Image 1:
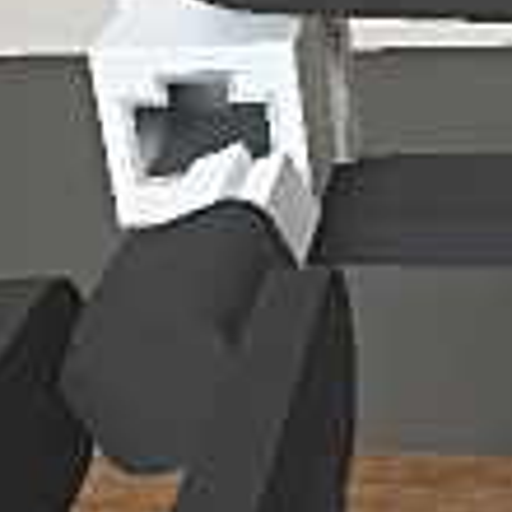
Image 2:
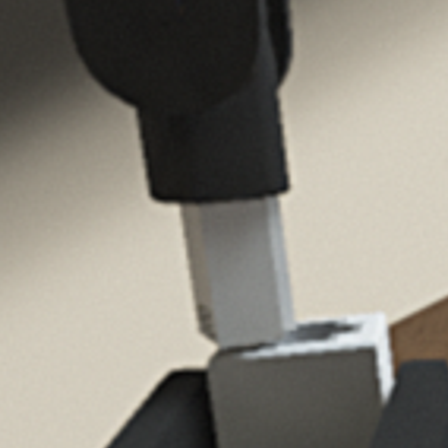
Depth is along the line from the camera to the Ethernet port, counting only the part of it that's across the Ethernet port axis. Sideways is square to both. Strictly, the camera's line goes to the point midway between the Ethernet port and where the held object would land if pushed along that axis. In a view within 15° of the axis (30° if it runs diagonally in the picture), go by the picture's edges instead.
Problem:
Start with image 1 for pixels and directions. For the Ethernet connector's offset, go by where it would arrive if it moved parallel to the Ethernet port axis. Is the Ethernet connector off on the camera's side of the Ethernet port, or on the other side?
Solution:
the other side

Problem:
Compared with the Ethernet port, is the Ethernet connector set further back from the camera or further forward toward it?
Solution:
Further back

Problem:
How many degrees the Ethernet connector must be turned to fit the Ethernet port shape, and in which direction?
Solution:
21° clockwise

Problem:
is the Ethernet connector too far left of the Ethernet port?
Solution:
no
